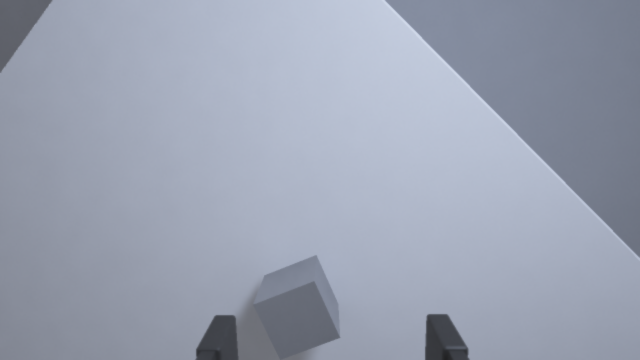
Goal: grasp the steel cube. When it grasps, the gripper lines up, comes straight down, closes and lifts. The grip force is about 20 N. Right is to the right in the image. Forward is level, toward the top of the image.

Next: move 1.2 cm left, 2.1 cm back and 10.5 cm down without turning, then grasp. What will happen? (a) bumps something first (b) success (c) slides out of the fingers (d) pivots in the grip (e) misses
c

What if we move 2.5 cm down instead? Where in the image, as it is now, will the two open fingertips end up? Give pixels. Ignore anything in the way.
(250, 304) and (410, 303)

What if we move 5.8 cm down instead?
(263, 273) and (397, 272)
